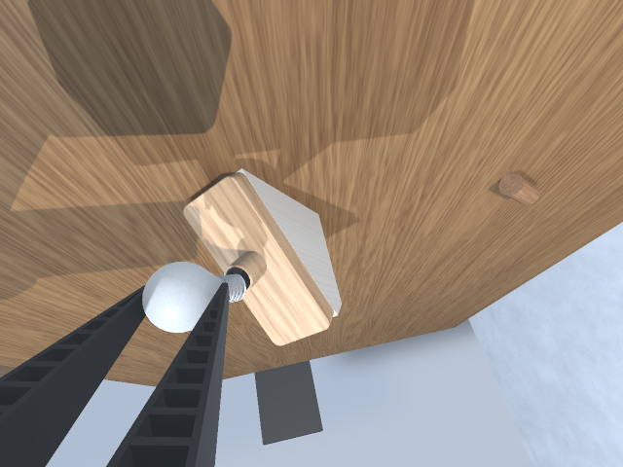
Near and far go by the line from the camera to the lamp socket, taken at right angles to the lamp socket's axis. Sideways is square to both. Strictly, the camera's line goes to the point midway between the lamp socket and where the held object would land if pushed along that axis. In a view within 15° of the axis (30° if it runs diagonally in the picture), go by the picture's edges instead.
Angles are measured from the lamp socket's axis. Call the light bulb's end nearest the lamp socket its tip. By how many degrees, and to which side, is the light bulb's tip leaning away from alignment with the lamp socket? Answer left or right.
27 degrees, right

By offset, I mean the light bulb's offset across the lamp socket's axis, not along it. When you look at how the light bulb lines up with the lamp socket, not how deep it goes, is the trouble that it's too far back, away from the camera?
No

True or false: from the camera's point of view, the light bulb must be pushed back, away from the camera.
True

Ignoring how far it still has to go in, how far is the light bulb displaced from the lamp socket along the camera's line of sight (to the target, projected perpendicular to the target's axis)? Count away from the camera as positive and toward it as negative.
-6 mm

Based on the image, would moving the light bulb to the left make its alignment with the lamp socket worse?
No

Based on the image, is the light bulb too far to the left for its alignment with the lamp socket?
No

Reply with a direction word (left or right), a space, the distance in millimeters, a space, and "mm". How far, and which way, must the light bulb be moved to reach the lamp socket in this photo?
left 3 mm
